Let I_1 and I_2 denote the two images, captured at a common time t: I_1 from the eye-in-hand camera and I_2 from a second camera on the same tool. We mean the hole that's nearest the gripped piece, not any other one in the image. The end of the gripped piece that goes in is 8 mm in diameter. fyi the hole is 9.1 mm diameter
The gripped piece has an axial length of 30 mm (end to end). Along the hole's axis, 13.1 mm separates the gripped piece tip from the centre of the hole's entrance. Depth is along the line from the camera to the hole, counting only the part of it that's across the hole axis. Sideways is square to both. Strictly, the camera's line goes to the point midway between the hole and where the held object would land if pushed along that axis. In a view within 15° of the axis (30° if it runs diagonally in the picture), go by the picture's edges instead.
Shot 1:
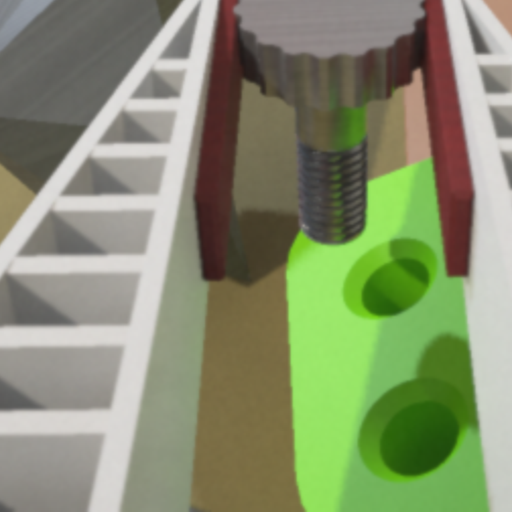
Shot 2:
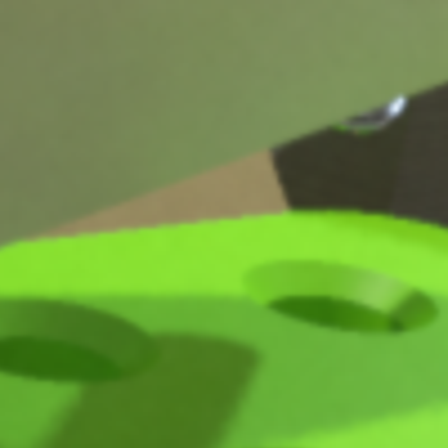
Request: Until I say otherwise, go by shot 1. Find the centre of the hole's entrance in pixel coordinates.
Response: [389, 277]

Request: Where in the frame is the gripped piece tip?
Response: [333, 223]

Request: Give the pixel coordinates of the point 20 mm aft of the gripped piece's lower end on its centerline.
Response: [331, 83]

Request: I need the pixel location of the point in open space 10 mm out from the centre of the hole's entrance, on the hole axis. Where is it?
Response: [356, 222]

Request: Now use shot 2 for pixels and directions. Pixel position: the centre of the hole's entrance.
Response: [340, 295]

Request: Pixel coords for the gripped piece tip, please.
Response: [334, 92]

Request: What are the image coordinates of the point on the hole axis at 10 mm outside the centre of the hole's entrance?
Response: [371, 146]

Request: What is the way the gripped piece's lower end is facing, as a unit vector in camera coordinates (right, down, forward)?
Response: [-0.49, 0.77, 0.40]

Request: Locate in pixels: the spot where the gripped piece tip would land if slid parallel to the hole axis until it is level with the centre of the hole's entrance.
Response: [294, 289]

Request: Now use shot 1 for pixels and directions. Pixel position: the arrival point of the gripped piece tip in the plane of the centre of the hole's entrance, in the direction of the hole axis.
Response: [378, 296]

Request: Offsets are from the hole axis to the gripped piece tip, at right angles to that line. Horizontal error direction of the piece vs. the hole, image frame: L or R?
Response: L

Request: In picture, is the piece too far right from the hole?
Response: No

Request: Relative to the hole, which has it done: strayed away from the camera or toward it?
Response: toward

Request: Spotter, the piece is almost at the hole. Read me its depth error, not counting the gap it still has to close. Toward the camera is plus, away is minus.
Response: +1.7 mm

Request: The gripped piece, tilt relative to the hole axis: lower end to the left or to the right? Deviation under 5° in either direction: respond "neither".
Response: left

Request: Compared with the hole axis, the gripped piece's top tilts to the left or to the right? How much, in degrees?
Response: right, 22.1°
